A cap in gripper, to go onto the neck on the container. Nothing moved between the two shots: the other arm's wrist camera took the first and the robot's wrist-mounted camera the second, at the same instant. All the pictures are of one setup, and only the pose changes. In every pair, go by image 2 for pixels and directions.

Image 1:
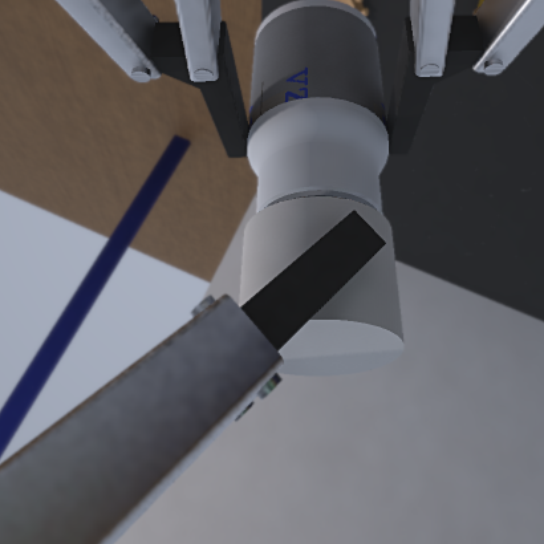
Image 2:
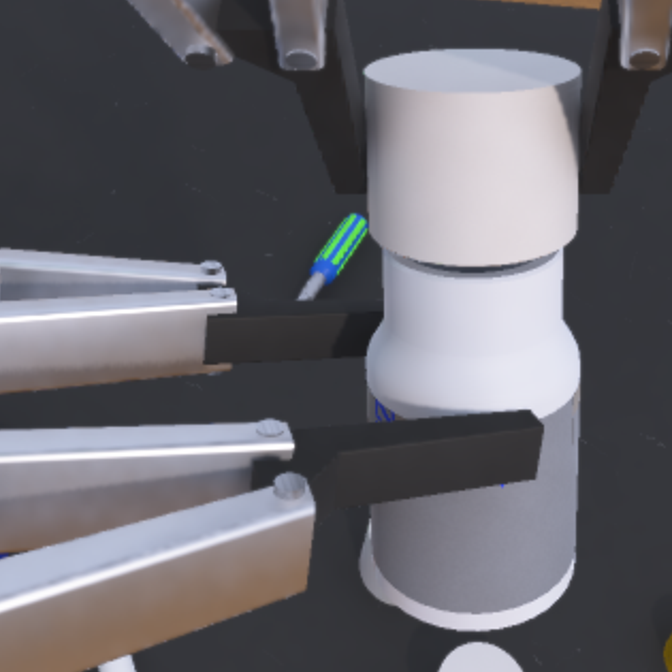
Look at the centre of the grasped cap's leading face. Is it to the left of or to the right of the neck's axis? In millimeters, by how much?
0 mm
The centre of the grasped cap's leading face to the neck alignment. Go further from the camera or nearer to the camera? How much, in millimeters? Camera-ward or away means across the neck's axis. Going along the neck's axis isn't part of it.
0 mm
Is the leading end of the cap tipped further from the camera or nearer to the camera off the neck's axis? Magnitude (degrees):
0°

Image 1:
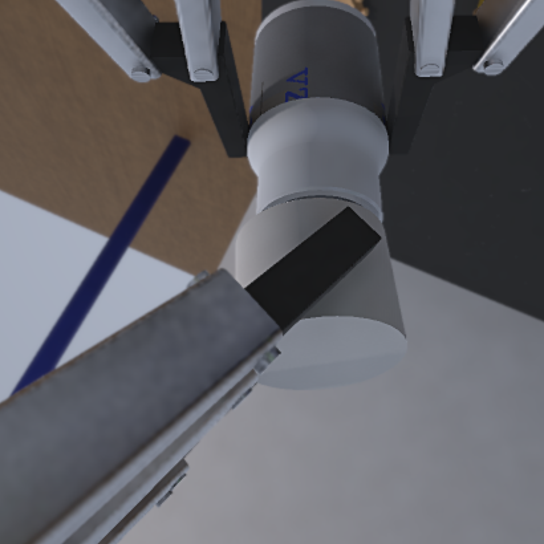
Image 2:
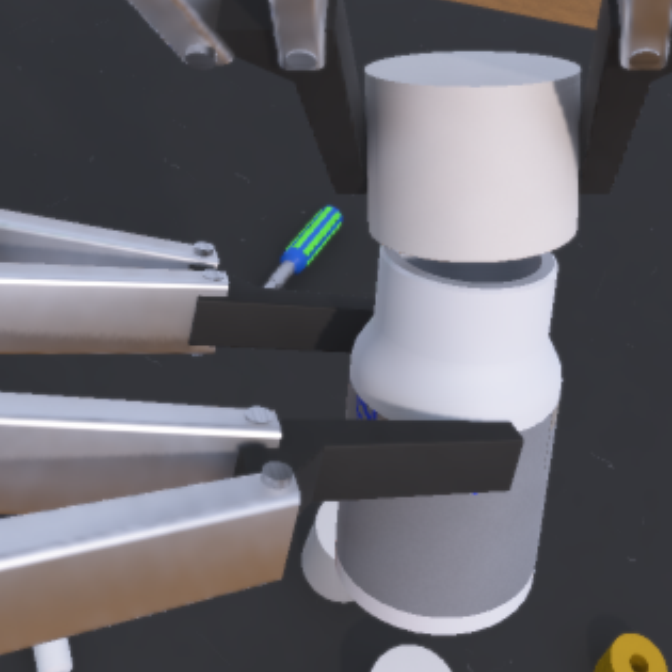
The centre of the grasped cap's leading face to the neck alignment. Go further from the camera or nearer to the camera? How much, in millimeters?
3 mm further
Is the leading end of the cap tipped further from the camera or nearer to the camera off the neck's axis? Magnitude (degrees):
2° nearer

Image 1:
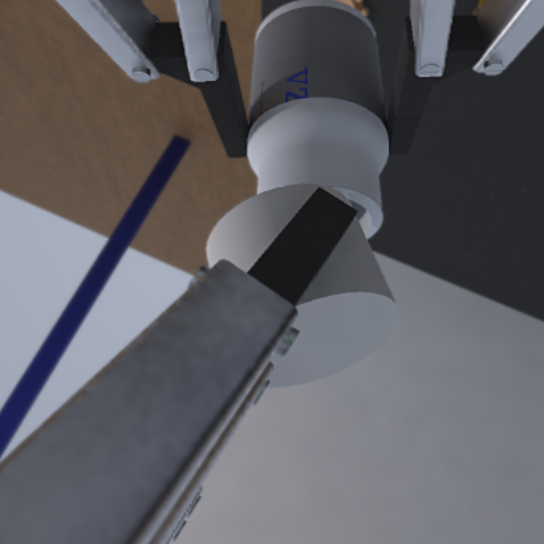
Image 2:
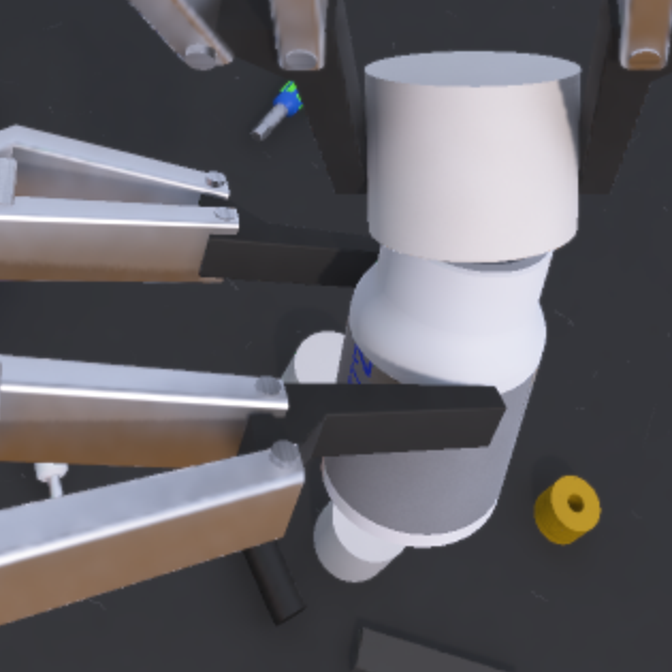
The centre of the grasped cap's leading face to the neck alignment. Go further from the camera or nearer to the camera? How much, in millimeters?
11 mm further
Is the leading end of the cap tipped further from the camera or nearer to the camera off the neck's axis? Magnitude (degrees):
12° nearer

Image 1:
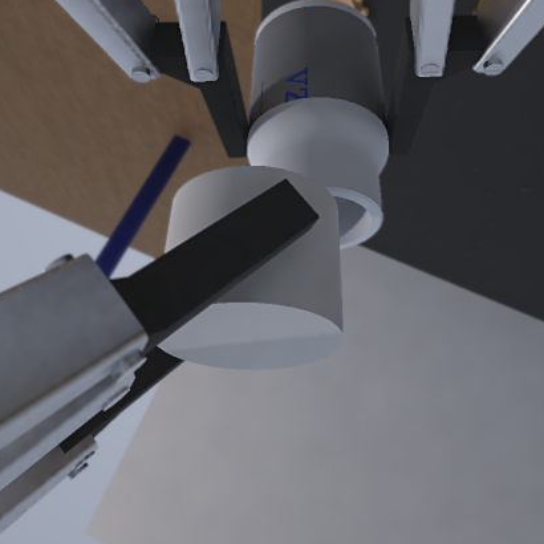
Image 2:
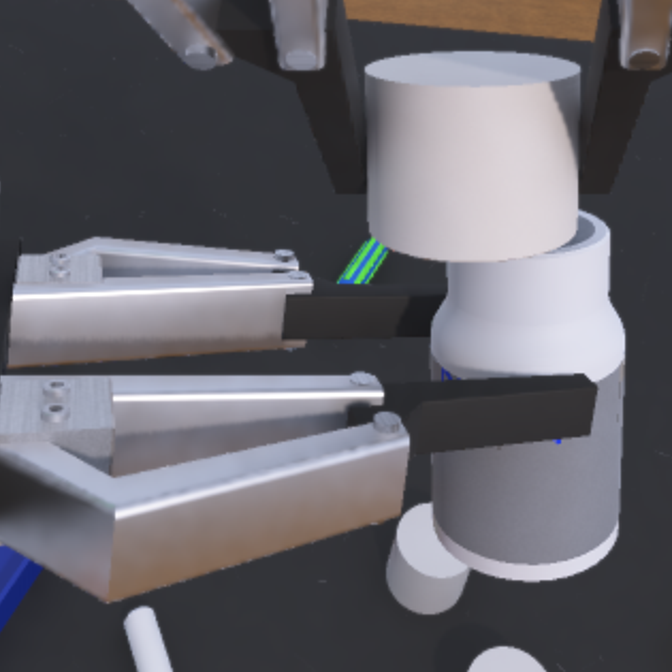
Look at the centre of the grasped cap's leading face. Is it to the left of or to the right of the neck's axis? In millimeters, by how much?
12 mm left
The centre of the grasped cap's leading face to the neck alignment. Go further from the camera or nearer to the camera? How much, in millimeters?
22 mm further
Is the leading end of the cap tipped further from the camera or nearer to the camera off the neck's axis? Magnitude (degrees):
0°

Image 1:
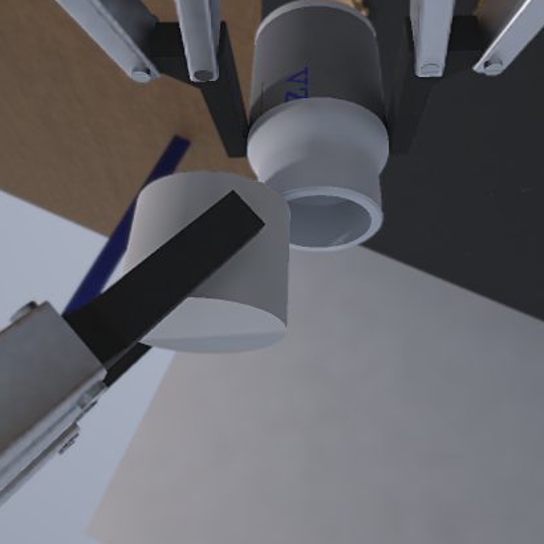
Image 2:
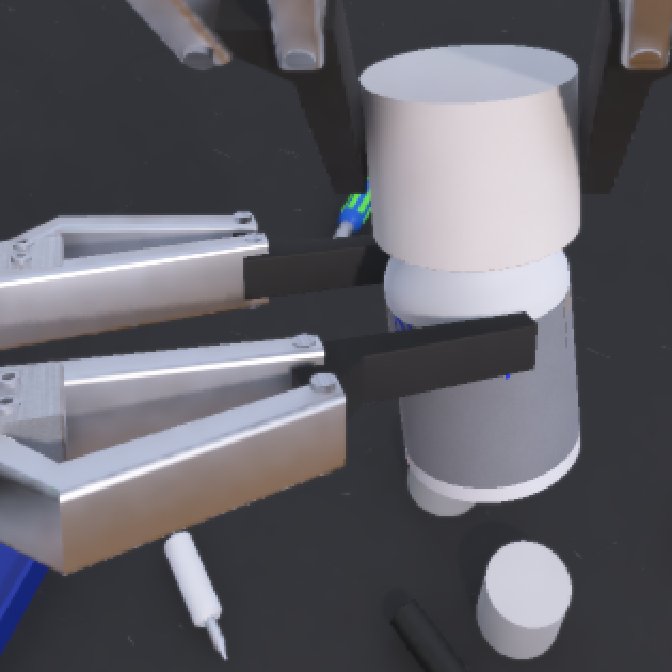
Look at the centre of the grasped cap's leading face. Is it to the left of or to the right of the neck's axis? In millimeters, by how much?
1 mm right
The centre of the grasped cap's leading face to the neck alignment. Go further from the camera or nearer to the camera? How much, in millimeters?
29 mm further
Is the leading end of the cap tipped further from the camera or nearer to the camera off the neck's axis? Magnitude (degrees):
0°
